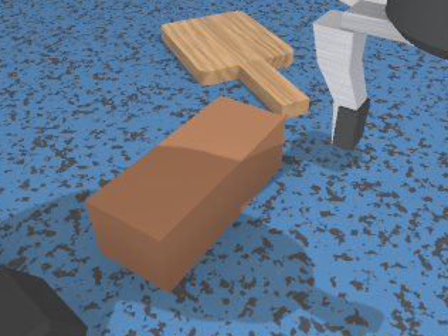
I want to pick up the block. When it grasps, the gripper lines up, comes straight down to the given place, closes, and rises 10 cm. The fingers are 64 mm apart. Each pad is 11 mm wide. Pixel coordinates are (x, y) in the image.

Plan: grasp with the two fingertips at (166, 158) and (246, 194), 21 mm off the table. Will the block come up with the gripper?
Yes.
